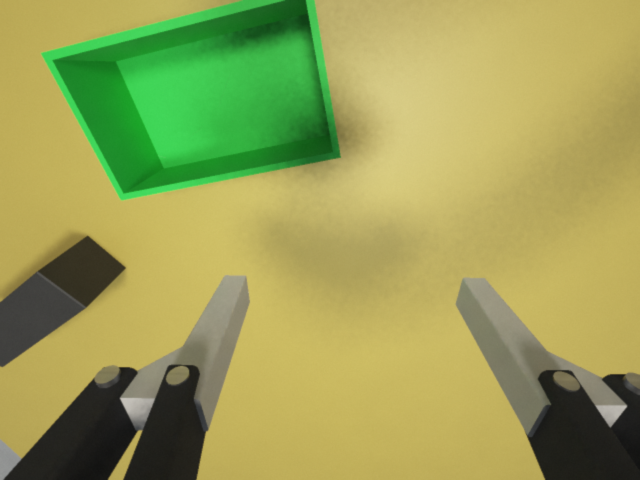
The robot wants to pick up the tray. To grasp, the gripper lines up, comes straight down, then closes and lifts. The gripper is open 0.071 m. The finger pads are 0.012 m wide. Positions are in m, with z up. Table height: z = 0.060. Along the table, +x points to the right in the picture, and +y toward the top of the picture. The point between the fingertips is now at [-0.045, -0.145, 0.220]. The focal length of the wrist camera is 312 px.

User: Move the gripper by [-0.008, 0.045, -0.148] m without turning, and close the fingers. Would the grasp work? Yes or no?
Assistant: Yes
